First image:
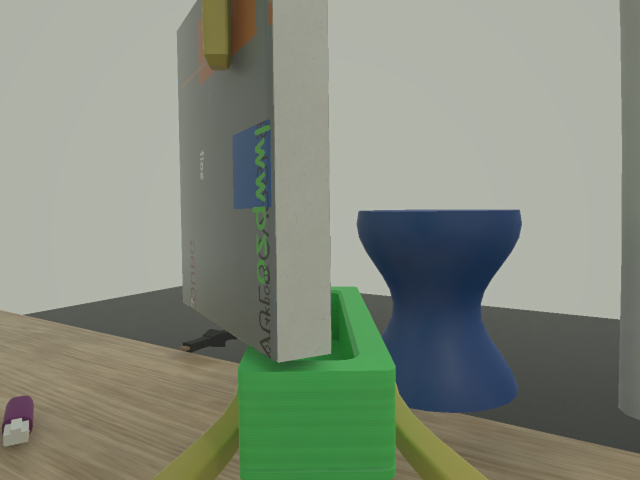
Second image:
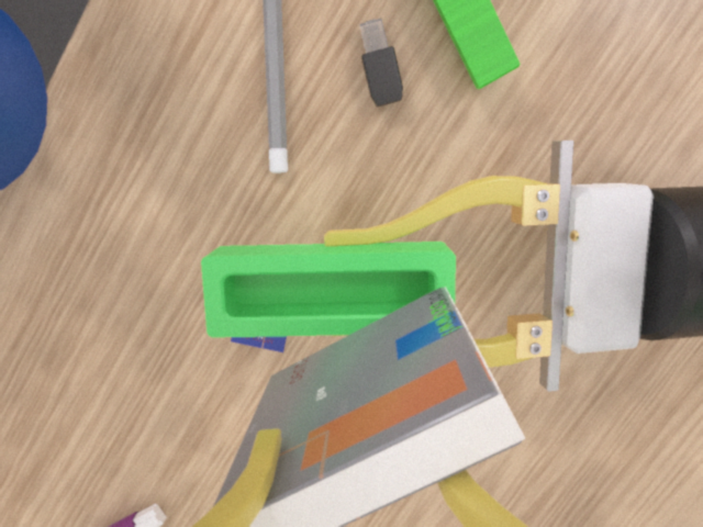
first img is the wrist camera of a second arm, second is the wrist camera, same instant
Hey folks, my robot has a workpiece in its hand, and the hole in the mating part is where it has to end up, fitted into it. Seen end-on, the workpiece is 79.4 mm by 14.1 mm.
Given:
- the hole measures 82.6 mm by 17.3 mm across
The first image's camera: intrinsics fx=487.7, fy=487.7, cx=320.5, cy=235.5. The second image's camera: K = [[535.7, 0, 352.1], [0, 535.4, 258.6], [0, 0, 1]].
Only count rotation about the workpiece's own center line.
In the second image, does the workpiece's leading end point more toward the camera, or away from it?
away

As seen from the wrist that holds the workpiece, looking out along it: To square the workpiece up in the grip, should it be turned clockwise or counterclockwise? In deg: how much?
clockwise, 28 degrees
